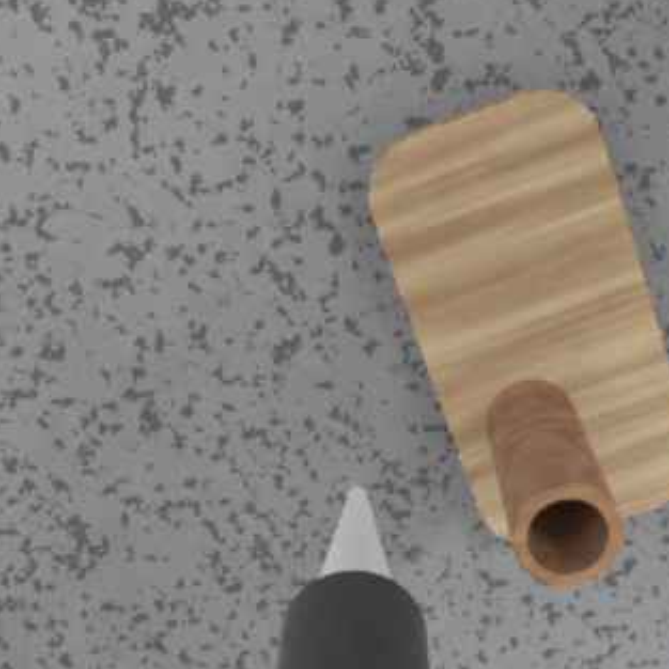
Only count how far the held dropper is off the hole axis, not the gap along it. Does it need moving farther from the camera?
Yes.
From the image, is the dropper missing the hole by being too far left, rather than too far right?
Yes
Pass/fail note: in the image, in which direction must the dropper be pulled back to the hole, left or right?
Right
